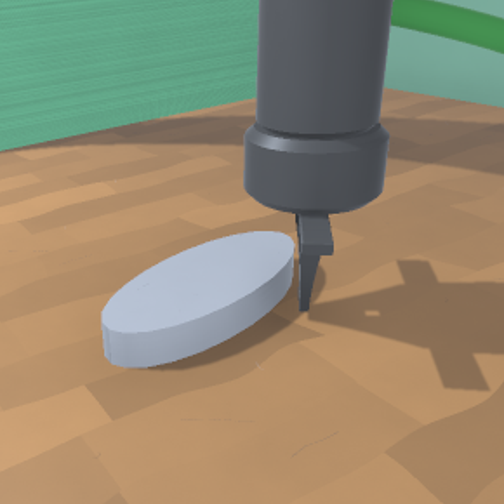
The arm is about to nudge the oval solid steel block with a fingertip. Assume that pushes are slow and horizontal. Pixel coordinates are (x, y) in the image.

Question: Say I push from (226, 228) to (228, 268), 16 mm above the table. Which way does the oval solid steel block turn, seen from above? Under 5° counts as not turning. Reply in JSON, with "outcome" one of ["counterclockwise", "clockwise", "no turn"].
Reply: {"outcome": "clockwise"}
